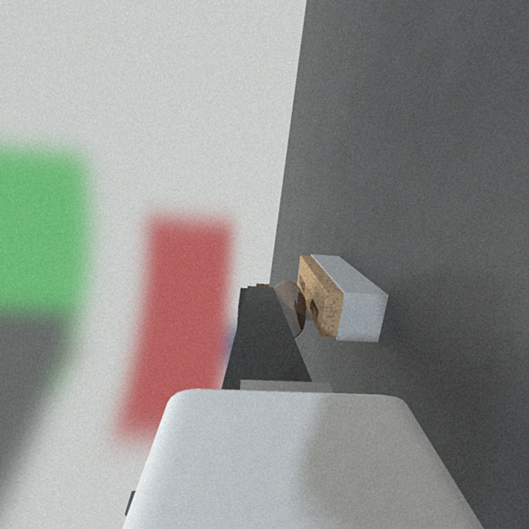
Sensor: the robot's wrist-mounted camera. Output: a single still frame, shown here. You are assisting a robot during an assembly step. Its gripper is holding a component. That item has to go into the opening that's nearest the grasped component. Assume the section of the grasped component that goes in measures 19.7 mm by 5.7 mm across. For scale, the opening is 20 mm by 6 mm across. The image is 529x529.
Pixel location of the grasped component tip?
(313, 309)
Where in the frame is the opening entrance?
(314, 307)
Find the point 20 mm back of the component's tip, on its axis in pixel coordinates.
(283, 308)
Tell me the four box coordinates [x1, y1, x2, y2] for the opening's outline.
[310, 297, 318, 318]
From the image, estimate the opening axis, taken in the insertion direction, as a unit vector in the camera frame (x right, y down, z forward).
[1.00, 0.06, 0.06]
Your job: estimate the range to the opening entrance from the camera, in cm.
18.5 cm
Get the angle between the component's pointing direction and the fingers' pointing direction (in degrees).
90 degrees
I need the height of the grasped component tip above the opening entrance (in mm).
1.9 mm
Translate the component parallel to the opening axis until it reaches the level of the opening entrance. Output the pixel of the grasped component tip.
(315, 310)
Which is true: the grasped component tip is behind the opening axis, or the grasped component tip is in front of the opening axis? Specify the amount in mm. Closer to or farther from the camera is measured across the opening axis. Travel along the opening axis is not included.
Unclear from this view: somewhere between 8.0 mm in front and 4.0 mm behind. A closer look or another angle would help.
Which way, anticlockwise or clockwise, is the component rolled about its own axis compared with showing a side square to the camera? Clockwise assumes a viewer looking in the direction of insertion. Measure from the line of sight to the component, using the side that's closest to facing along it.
clockwise
